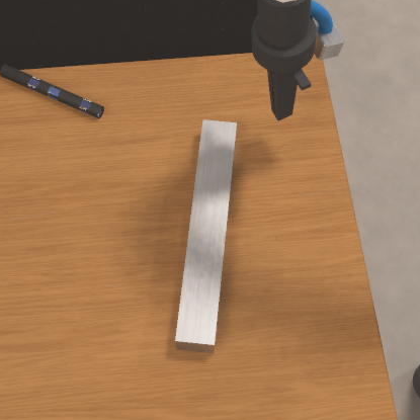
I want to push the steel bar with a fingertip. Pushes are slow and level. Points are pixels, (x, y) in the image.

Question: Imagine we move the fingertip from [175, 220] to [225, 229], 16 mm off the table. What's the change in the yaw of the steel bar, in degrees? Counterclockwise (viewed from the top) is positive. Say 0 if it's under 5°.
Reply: -16
